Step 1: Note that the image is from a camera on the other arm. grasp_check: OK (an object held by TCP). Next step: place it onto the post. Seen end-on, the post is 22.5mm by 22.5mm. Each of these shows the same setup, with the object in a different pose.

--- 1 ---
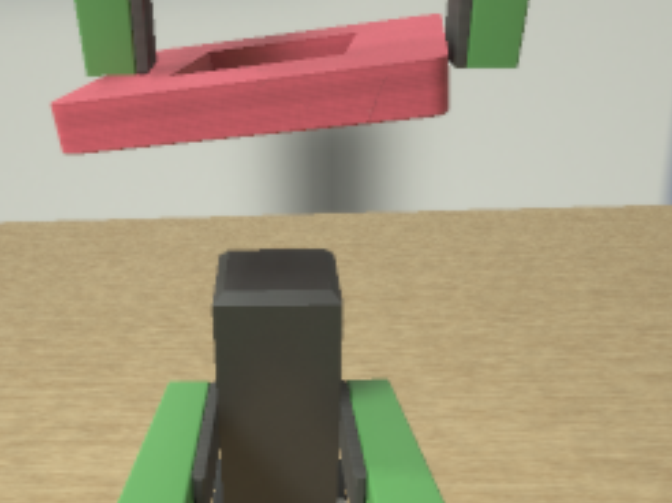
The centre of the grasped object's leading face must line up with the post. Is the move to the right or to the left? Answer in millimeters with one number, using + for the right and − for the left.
0.0

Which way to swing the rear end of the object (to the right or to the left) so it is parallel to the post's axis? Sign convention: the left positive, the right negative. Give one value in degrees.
-7

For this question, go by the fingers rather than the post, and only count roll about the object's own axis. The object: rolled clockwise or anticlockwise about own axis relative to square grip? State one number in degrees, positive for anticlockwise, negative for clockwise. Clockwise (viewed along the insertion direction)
-9

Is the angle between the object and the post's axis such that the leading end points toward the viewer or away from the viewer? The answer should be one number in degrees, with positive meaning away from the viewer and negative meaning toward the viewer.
-3

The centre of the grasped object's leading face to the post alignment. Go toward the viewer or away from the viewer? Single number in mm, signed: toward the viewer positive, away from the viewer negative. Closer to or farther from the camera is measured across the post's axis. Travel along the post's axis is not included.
+5.0
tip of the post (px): [277, 268]
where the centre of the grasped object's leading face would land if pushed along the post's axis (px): [277, 257]
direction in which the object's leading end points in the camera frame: [0.14, 0.88, 0.46]

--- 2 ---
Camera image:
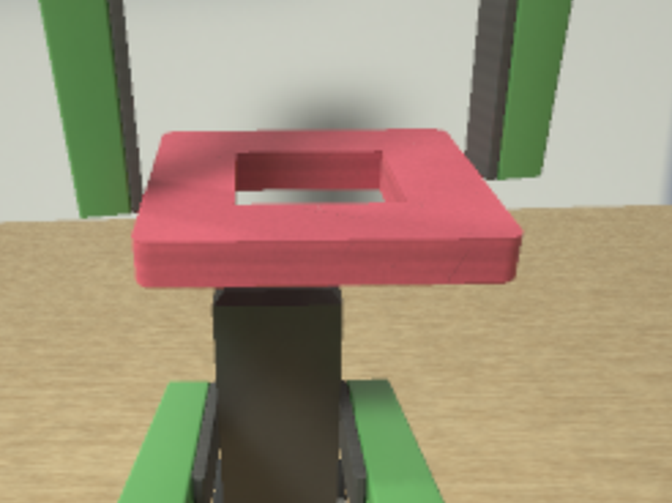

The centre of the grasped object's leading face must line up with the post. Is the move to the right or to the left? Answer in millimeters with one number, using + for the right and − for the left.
-6.5

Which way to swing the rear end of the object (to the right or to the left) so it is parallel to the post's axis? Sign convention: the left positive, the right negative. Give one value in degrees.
+1

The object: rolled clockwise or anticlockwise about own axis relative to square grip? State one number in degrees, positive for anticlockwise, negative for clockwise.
-10

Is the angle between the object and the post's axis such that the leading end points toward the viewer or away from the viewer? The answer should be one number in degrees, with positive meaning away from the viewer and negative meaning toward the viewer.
+1

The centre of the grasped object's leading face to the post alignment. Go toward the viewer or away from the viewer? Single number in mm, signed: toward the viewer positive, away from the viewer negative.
0.0
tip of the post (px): [277, 268]
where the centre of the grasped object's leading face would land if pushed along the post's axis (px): [312, 268]
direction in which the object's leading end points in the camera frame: [0.01, 0.85, 0.52]

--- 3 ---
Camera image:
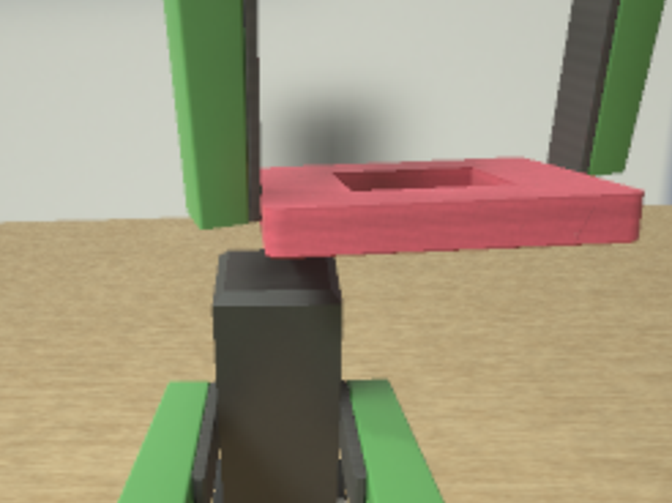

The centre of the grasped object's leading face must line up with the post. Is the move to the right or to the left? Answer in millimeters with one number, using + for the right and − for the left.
-24.8

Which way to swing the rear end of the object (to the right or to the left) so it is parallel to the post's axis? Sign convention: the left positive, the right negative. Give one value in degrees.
-2

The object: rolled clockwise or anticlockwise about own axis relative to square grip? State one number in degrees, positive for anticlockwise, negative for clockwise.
-16

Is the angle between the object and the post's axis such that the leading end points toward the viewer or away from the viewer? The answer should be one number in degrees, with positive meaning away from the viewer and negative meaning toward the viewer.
-11

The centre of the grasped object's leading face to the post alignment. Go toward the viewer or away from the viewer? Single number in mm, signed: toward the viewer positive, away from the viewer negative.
+5.8
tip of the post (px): [277, 268]
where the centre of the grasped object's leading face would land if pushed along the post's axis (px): [412, 258]
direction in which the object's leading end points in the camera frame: [0.04, 0.94, 0.33]

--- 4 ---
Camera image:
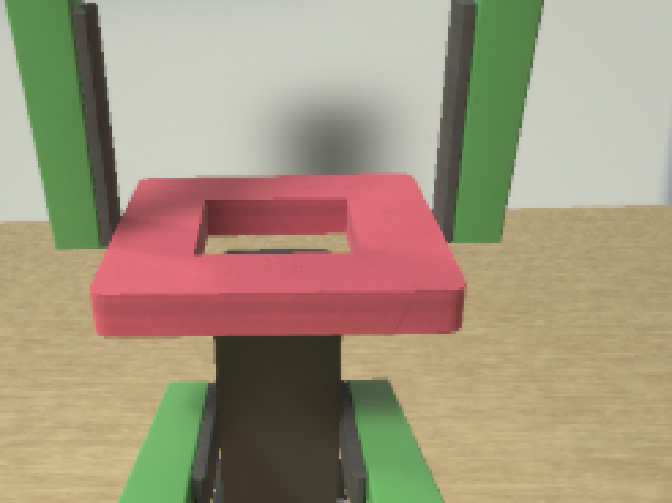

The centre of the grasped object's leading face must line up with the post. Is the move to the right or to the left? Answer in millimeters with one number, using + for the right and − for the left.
0.0

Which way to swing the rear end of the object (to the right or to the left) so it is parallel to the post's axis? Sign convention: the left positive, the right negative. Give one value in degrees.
0

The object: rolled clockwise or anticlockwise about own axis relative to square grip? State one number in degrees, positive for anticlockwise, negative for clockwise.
0

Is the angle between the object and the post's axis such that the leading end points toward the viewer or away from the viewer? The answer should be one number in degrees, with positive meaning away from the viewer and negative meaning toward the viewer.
0

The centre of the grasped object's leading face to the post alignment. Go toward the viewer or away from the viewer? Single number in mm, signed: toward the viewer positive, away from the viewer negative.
0.0
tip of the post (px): [277, 268]
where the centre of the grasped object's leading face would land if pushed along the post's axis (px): [277, 268]
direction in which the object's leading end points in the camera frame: [0.02, 0.86, 0.50]

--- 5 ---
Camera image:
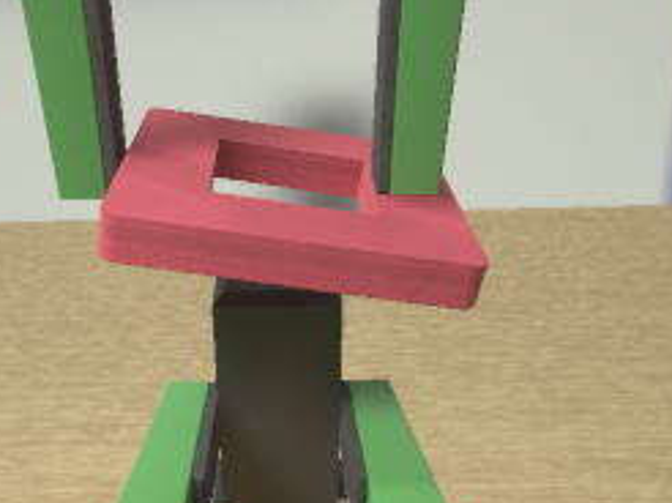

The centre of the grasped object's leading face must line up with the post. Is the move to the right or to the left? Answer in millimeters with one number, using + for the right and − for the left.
-1.9

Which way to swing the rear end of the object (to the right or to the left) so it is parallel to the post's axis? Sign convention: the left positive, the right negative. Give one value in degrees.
+9

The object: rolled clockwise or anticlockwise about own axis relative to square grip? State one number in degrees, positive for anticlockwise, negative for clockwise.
0

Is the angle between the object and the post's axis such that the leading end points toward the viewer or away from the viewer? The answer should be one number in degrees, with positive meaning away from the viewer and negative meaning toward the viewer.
+2

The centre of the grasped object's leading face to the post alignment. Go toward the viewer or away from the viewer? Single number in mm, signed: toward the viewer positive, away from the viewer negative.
-0.7
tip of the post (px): [277, 268]
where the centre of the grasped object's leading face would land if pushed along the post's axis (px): [287, 269]
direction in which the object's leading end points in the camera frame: [-0.14, 0.84, 0.53]

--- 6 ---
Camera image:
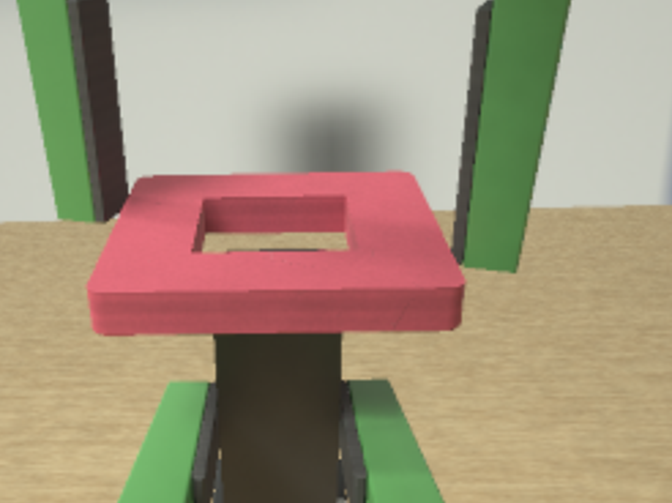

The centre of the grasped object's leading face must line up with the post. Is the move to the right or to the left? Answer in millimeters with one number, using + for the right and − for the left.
+0.3

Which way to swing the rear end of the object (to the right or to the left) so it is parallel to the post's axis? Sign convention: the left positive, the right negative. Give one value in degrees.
0

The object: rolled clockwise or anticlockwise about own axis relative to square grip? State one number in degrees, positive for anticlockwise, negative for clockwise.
+20

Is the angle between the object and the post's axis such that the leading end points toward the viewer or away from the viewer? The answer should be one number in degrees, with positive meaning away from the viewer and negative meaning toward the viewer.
0

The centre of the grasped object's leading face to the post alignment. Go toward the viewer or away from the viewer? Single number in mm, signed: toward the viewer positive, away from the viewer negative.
-0.4
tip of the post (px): [277, 268]
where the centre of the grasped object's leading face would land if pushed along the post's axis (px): [275, 269]
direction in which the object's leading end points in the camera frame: [0.02, 0.86, 0.50]

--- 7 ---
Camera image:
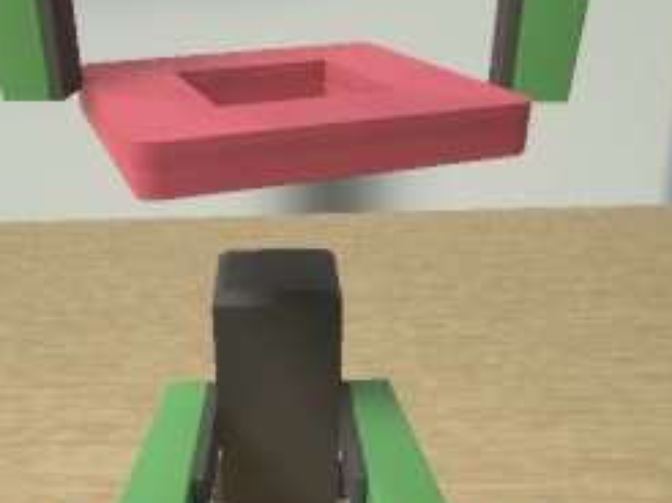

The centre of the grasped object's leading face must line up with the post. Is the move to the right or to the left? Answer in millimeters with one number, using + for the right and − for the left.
-0.5

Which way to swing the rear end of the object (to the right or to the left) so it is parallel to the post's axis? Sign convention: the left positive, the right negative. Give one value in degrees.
0

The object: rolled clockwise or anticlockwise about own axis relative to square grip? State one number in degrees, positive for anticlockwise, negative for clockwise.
+25

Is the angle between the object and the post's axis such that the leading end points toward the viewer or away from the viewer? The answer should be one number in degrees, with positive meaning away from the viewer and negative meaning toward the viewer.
0

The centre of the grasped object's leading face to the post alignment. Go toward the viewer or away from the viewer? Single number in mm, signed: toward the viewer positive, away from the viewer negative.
-4.3
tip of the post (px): [277, 268]
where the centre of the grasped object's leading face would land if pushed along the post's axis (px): [279, 278]
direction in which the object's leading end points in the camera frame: [0.02, 0.86, 0.50]

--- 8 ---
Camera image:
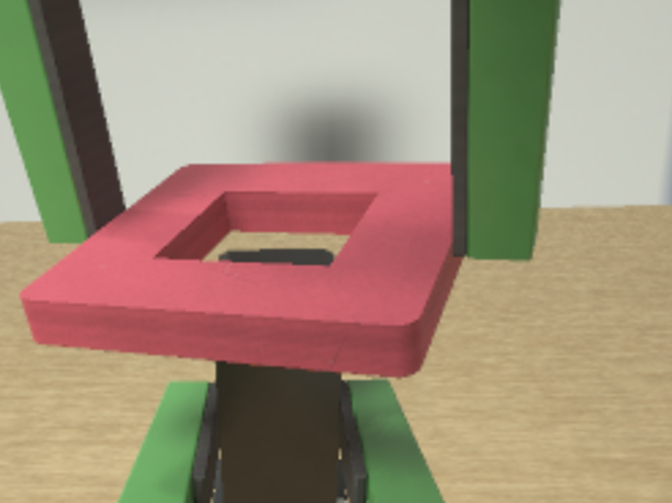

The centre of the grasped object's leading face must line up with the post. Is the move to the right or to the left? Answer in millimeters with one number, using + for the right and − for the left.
+0.2

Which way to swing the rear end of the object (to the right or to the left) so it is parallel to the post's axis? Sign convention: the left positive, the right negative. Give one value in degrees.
-6

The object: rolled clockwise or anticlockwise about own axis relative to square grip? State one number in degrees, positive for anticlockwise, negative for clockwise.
0

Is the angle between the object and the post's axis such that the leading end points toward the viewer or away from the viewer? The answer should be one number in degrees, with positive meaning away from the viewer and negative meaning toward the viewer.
+1

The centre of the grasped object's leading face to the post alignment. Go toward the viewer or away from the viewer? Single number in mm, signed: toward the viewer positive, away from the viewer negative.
-18.0
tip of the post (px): [277, 268]
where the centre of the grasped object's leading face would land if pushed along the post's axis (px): [276, 313]
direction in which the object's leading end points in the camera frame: [0.12, 0.85, 0.52]
